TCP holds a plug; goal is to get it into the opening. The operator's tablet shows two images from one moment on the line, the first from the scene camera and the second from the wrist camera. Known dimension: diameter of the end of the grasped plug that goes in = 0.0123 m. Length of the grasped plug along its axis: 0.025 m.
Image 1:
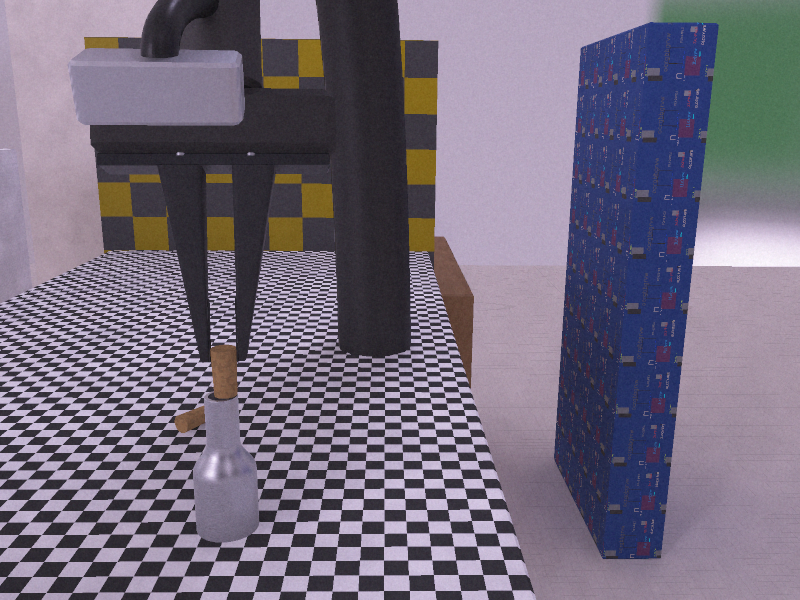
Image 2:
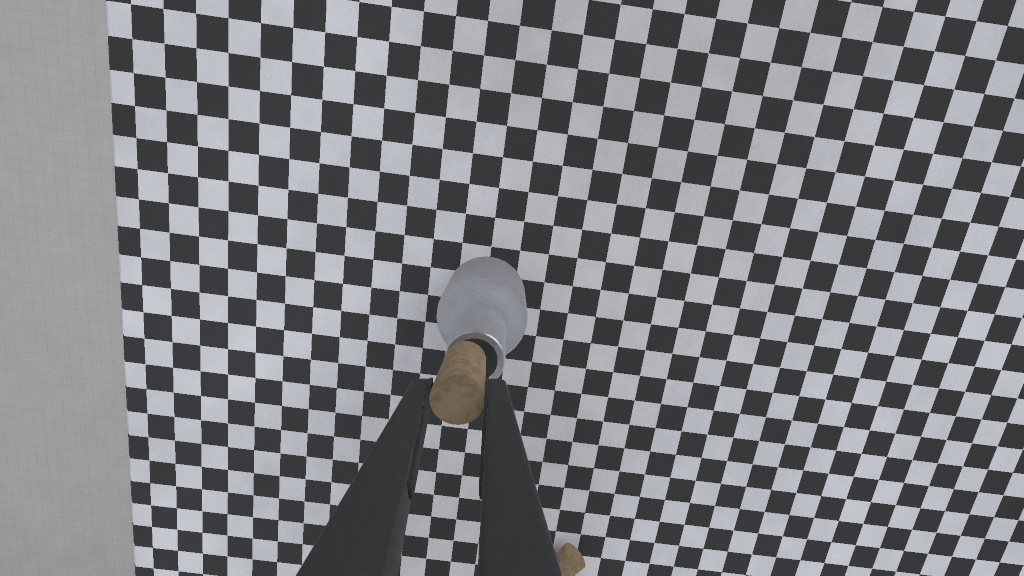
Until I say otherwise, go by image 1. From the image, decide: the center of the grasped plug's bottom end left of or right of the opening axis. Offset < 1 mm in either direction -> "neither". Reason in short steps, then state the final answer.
Tip at (225, 394), opening at (220, 395)
Gap along the axis ≈ 0.6 mm
Pushed straight in, it lands at (225, 395)
Its miss has a component of 5.1 px right
Scale that way ≈ 2.01 px/mm
Offset = 5.1 / 2.01 = 2.5 mm
Final answer: Right
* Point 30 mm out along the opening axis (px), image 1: (217, 339)
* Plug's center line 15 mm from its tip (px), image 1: (224, 366)
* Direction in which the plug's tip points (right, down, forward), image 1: [-0.01, 0.97, 0.24]
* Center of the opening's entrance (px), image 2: (474, 360)
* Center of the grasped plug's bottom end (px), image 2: (465, 360)
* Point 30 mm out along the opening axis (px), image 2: (466, 409)
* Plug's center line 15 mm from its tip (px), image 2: (460, 382)
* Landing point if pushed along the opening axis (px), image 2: (465, 359)
